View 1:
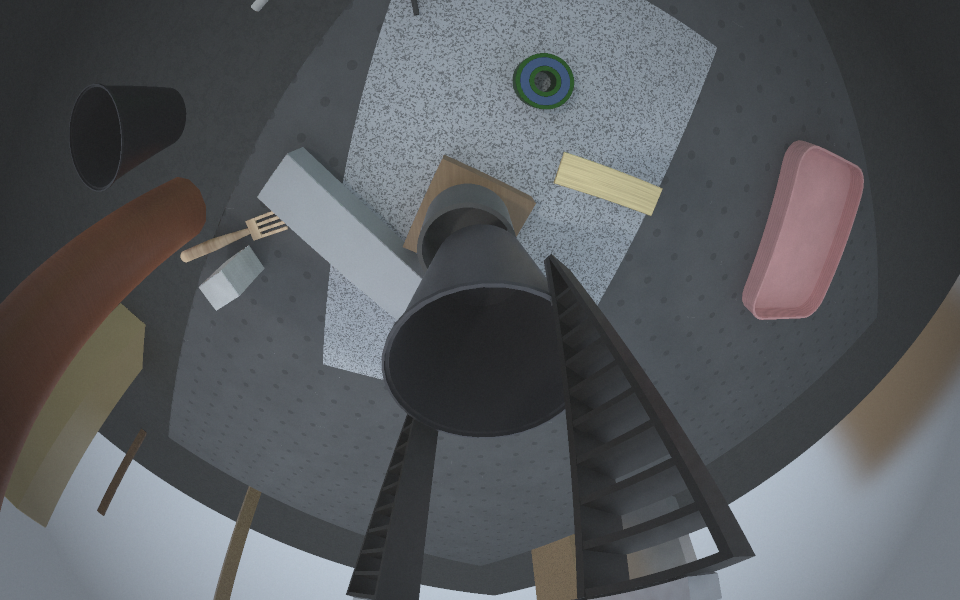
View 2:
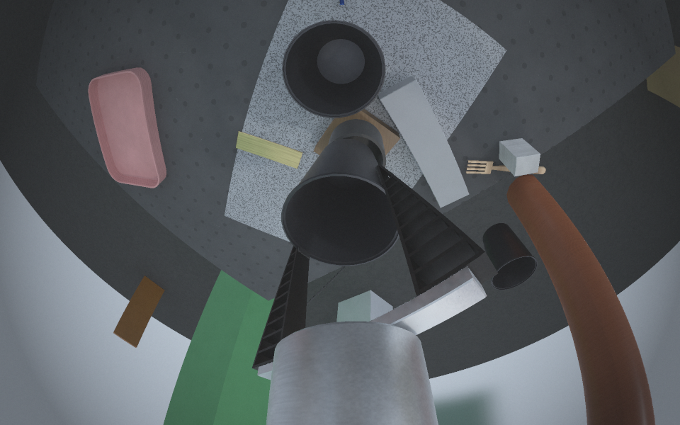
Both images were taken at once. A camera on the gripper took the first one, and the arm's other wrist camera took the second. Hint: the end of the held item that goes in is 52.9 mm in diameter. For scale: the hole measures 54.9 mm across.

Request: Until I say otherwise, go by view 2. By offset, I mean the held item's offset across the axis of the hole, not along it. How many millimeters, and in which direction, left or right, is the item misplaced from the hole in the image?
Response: 7.4 mm, left
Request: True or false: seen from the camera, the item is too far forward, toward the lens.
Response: True
